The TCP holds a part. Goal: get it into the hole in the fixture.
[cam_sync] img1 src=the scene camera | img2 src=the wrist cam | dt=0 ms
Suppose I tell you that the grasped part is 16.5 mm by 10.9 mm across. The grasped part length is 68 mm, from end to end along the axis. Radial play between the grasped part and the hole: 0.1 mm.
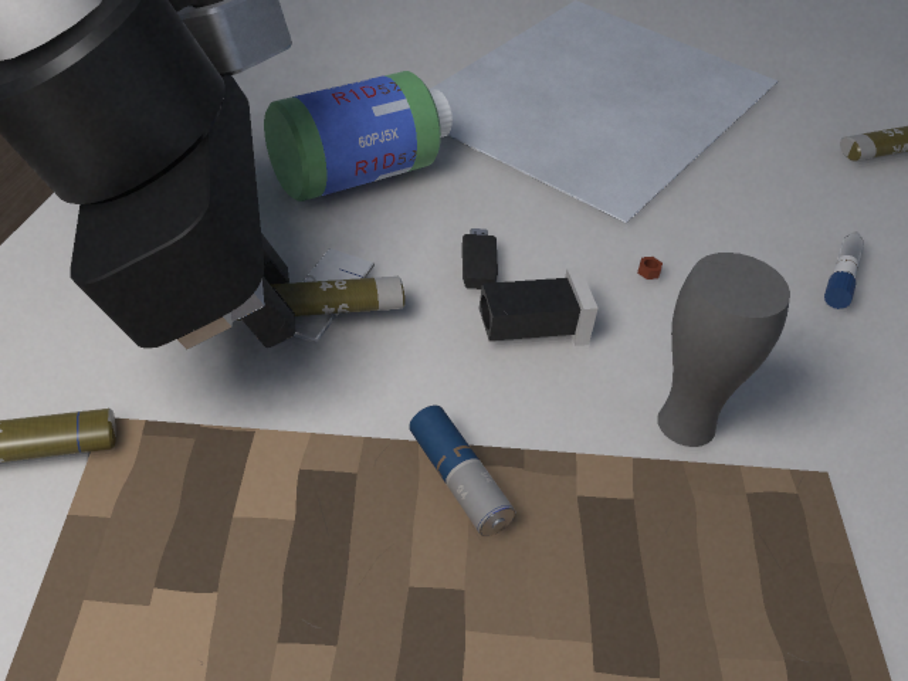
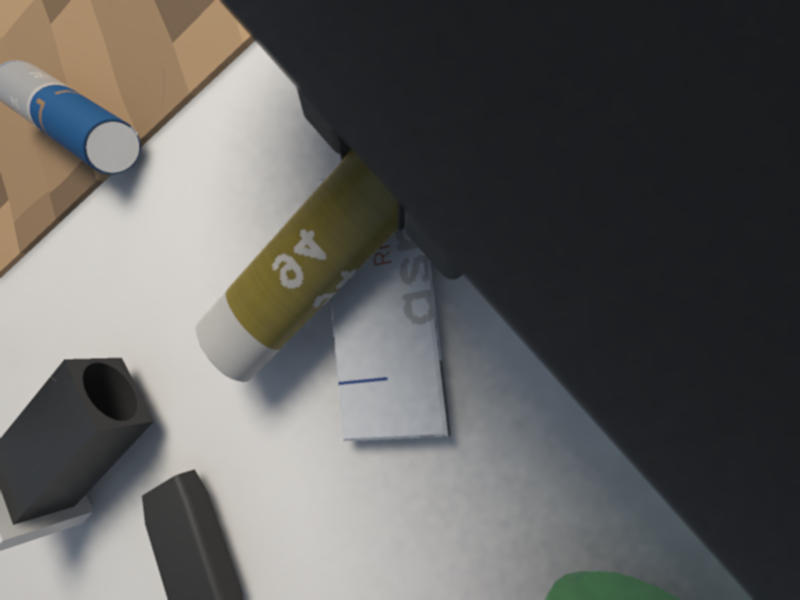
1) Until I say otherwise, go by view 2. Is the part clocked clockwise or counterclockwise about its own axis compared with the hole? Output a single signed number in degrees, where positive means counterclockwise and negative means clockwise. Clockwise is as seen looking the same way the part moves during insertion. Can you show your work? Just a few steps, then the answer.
Across its tip, its midline runs from (203, 326) to (240, 380)
Matched to the hole, that would run from (205, 326) to (238, 381)
So it's rolled about 4° counterclockwise
Answer: +4

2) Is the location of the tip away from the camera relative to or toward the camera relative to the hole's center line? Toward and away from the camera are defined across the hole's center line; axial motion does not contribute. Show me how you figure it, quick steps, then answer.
View 2: tip at (221, 352), hole at (110, 390)
View 1: tip at (402, 292), hole at (485, 312)
Let g be the gap along the axis, d the offset away from view 2's camera, and s the offset to the right in view 2
s ≈ 11.9 mm
In view 2 it looks 16.6 mm out along the axis: 0.73 g + 0.68 d - 0.04 s = 16.6
In view 1 it looks -10.7 mm across the axis (down is positive): 0.99 d - 0.15 s = -10.7
Solving: g = 31.8 mm, d = -9.0 mm
Answer: toward
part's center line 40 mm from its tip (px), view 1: (302, 298)
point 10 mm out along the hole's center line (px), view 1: (461, 314)
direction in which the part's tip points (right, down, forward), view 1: [0.98, -0.08, 0.20]
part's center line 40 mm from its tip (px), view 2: (354, 210)
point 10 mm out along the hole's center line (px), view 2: (134, 363)
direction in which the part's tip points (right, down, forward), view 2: [-0.70, 0.67, 0.26]
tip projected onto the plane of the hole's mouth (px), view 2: (134, 445)
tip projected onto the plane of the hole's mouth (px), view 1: (477, 286)

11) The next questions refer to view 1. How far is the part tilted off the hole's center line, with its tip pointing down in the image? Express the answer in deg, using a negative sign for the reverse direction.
0
